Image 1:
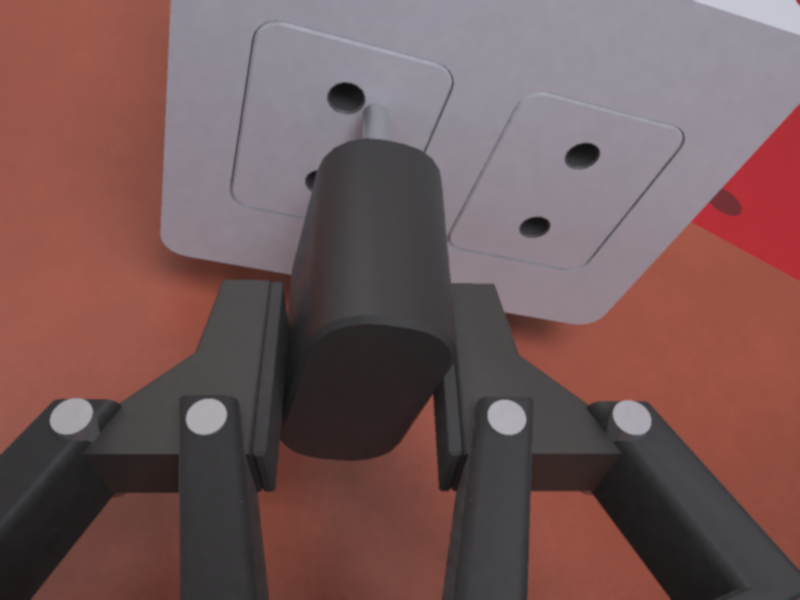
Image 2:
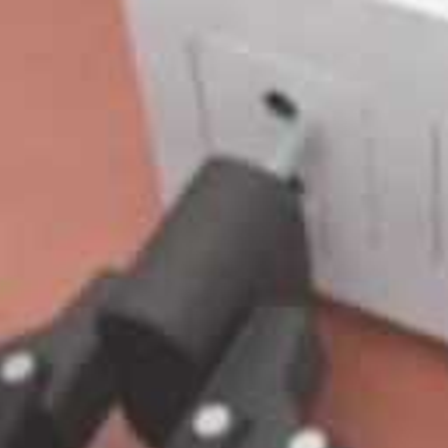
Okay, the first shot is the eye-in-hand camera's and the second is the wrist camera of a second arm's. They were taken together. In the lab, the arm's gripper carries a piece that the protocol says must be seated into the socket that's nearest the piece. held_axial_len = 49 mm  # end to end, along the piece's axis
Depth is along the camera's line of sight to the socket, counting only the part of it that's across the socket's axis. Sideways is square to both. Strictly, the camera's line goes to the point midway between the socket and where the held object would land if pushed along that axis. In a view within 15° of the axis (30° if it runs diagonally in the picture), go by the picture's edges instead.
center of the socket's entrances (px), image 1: (333, 143)
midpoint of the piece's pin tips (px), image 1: (362, 155)
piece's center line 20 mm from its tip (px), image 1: (361, 240)
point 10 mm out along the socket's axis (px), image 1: (330, 182)
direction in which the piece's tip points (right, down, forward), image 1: [-0.03, -0.80, 0.60]
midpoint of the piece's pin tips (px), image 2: (313, 160)
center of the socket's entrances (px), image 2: (284, 145)
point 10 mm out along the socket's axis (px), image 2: (255, 187)
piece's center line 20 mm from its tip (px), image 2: (255, 250)
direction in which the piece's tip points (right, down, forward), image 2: [0.45, -0.65, 0.61]
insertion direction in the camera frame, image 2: [0.46, -0.65, 0.61]
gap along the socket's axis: 0.3 mm
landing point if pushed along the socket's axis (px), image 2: (314, 159)
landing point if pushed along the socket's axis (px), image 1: (362, 154)
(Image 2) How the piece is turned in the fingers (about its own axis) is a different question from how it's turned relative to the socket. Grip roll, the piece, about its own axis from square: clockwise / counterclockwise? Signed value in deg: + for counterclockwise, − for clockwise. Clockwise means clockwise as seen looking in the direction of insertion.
-13.2
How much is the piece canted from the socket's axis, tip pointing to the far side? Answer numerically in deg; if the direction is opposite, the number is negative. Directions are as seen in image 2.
-0.2
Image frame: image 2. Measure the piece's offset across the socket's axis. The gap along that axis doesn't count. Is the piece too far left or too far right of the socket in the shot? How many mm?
Right, 5.3 mm
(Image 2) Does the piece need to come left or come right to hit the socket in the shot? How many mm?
Left, 5.3 mm
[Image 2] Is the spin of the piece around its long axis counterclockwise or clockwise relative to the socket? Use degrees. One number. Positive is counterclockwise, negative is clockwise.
+0.9
